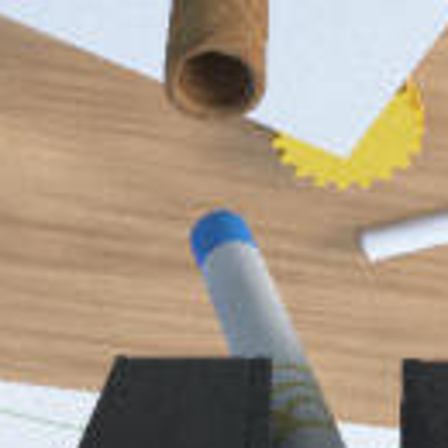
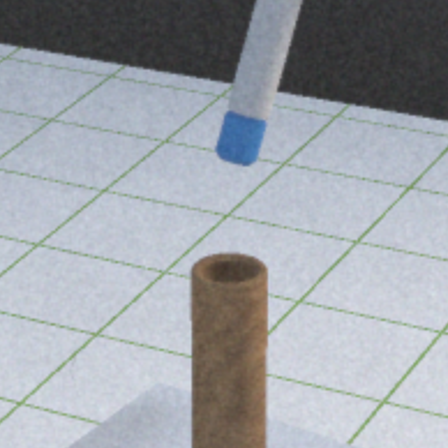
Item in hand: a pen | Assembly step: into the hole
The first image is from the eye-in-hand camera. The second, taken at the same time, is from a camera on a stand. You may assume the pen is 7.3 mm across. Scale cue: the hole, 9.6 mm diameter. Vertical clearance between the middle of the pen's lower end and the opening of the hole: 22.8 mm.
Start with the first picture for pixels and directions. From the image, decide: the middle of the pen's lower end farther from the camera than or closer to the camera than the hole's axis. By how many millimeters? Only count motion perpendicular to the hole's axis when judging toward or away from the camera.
4.5 mm farther
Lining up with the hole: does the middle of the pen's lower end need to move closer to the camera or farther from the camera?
closer
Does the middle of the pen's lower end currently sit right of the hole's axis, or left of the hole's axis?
right
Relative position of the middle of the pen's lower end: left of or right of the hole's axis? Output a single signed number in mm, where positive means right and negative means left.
+1.5
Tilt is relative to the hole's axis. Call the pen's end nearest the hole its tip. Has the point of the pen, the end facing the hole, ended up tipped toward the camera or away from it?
Away from it
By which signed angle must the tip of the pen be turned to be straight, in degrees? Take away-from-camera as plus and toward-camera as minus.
-16°
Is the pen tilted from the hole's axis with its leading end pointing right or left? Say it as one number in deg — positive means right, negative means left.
-13
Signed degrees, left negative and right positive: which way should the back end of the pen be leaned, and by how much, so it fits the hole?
-13°
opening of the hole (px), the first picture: (214, 84)
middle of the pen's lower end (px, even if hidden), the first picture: (217, 233)
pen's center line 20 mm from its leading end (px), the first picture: (254, 321)
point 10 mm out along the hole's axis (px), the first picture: (211, 135)
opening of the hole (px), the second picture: (229, 268)
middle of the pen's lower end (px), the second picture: (234, 161)
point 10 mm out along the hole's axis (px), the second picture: (229, 217)
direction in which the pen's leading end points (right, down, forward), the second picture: [-0.24, 0.94, 0.22]
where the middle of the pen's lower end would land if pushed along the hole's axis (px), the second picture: (234, 280)
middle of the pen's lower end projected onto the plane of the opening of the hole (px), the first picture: (224, 111)
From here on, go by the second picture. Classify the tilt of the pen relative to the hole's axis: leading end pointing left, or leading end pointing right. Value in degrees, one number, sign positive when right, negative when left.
-15
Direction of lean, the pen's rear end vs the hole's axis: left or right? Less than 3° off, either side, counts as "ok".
right
